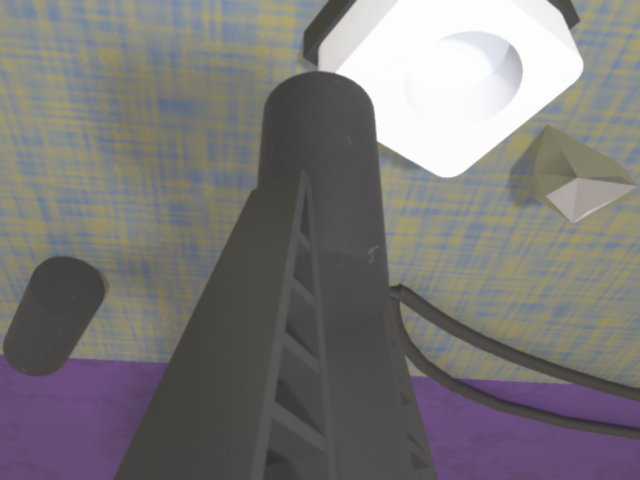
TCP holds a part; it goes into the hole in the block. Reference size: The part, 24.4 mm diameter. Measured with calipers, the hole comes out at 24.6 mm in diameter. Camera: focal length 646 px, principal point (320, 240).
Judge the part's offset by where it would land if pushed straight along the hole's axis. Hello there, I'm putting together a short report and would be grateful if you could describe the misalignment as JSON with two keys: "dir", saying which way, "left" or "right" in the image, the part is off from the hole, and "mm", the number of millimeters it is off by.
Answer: {"dir": "left", "mm": 31.1}

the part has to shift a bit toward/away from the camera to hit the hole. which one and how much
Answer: toward, 3.0 mm

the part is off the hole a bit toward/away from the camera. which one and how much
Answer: away, 3.0 mm

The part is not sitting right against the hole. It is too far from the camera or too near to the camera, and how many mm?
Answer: Too far from the camera, by 3.0 mm.
